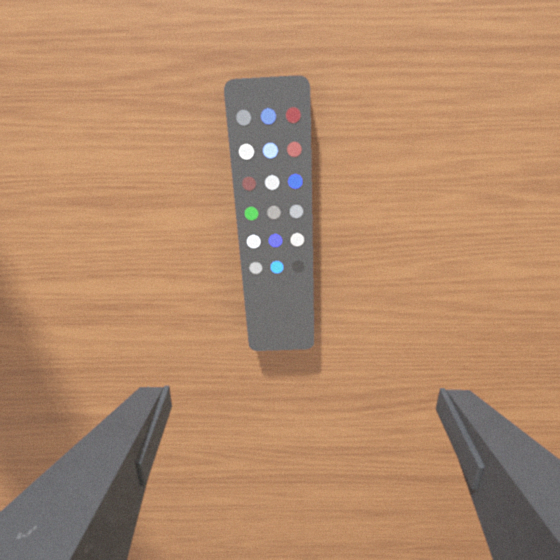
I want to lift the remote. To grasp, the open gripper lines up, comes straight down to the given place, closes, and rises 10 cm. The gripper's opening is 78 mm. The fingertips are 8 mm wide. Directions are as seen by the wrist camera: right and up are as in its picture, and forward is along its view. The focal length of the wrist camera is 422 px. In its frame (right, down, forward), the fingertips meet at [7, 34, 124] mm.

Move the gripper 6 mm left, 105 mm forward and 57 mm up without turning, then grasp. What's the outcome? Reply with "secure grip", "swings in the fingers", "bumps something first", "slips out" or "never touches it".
never touches it
